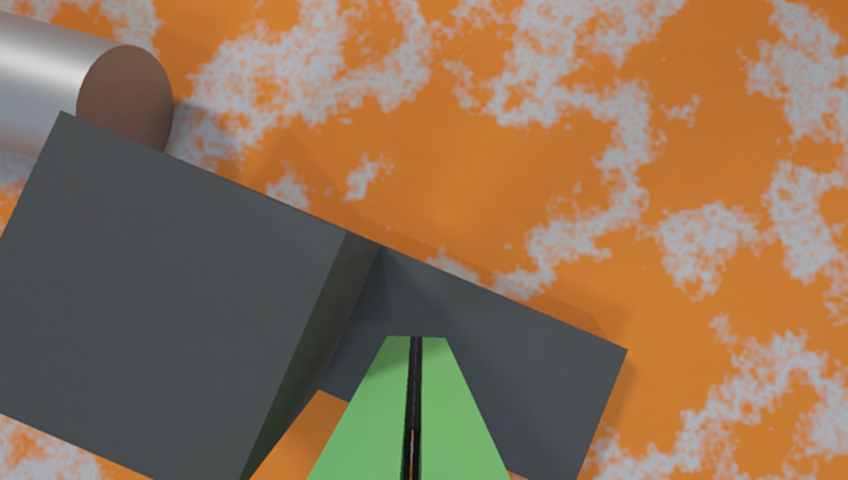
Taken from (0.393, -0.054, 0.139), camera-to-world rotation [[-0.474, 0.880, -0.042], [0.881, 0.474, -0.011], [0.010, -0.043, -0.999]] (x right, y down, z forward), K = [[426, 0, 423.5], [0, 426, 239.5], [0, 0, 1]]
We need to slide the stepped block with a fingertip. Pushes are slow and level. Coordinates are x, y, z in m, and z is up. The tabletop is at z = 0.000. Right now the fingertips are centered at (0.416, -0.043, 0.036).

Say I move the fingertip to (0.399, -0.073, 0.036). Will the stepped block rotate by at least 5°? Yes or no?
Yes
